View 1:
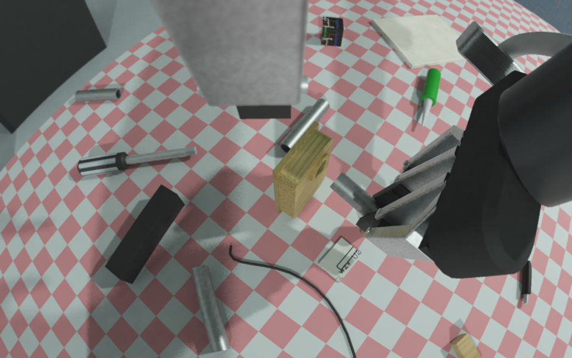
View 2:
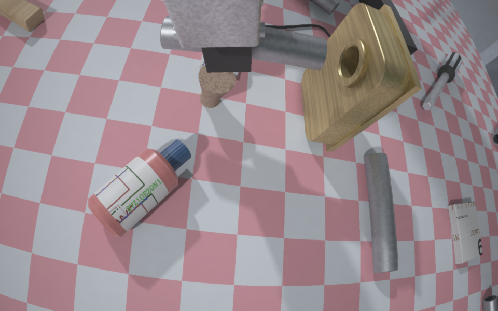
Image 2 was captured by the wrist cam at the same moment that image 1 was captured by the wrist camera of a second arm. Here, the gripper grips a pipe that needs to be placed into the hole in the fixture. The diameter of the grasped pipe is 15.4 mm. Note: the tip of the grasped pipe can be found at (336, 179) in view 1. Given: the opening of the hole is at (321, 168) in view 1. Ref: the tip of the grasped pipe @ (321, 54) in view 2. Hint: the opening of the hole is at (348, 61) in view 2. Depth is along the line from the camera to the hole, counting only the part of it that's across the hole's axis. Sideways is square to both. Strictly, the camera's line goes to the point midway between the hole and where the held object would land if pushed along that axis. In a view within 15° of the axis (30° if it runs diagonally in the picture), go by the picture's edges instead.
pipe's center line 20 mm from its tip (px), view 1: (355, 196)
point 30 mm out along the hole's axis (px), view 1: (354, 189)
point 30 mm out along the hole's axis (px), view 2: (291, 44)
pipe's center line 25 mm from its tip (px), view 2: (268, 44)
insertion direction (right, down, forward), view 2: [0.96, 0.12, 0.26]
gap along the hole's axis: 1.38 cm
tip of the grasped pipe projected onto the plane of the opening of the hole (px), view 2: (346, 62)
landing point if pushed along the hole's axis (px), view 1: (320, 170)

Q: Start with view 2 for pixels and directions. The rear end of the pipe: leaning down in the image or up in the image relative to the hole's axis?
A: down

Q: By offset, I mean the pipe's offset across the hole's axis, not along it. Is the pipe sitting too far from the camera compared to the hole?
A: Yes

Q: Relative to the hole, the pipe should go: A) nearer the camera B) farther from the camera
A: A

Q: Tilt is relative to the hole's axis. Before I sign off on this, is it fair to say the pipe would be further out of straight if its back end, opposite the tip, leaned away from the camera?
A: Yes

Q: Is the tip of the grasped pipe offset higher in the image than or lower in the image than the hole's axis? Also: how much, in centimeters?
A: 0.07 cm lower
